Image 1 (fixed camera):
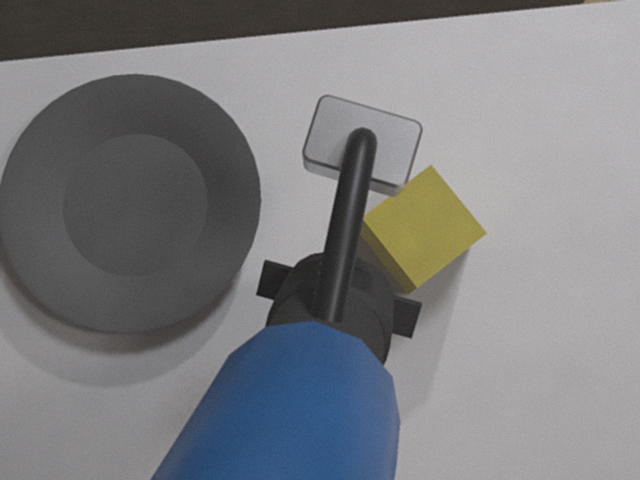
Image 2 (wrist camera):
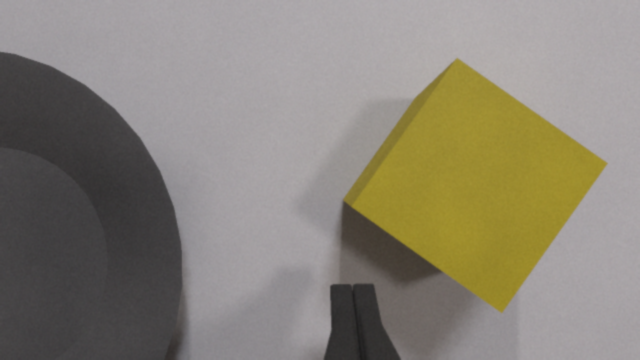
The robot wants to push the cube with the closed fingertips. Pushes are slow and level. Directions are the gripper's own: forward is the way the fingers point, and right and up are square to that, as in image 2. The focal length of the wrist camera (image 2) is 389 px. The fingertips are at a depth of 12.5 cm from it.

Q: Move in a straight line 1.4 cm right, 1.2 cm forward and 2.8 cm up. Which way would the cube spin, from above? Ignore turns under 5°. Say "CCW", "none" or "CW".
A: CW
